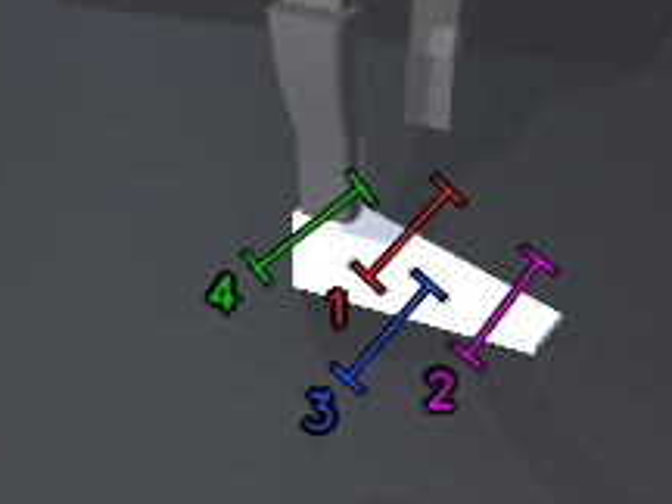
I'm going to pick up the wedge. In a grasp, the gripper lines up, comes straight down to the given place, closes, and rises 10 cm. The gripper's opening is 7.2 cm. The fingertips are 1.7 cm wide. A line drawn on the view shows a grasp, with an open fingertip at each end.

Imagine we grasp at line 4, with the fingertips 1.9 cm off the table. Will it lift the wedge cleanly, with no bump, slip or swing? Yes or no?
Yes
